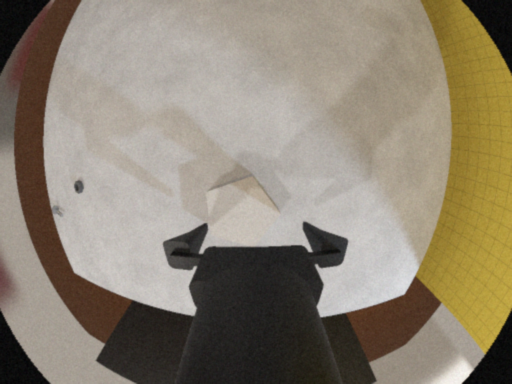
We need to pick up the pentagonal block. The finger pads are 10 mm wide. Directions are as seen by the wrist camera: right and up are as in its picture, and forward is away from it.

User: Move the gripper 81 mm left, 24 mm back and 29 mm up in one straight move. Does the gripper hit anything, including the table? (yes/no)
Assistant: no

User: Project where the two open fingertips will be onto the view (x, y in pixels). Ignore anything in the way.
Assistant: (132, 199) and (221, 199)
